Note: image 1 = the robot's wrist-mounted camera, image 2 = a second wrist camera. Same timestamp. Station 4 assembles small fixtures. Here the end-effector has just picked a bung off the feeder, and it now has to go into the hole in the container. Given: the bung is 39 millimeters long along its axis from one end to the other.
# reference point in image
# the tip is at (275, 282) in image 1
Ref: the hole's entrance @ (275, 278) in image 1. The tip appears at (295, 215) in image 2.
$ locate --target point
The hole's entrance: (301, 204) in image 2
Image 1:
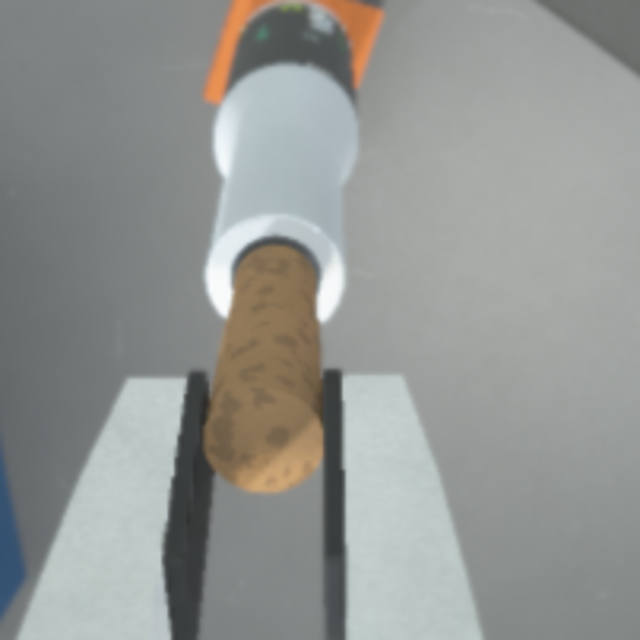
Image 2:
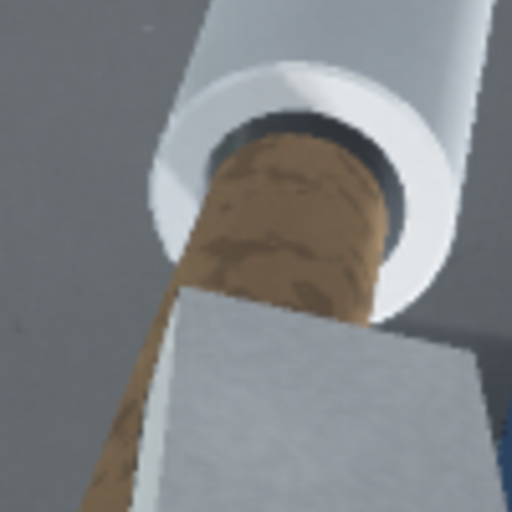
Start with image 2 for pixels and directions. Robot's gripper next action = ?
It's lined up and straight, so guide it straight in.
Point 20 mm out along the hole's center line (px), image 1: (270, 350)
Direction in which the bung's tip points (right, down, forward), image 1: [0.01, -0.33, 0.94]
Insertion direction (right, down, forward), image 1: [0.02, -0.34, 0.94]
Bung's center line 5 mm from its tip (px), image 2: (283, 260)
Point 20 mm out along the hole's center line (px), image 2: (250, 395)
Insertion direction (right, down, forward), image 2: [0.12, -0.41, 0.90]
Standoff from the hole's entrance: 1.6 mm
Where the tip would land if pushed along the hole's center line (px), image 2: (299, 202)
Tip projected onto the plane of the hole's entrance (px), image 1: (276, 277)
